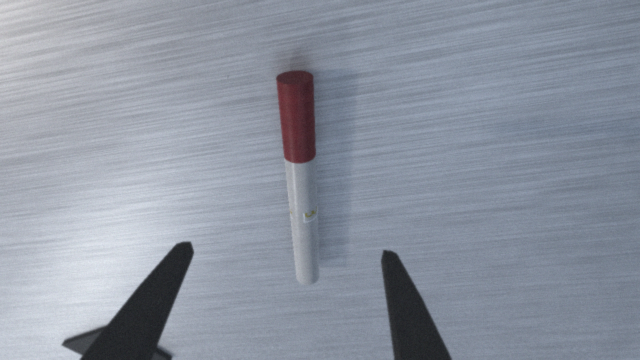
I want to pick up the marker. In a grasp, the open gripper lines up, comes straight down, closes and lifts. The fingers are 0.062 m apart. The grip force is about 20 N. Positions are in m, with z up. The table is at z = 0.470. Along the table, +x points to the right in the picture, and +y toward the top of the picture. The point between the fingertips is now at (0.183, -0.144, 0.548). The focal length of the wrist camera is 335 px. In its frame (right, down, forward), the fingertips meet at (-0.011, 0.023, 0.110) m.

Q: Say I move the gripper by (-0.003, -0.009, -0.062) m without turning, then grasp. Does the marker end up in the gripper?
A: No

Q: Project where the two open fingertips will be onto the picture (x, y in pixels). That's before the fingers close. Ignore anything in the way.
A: (233, 160) and (360, 166)
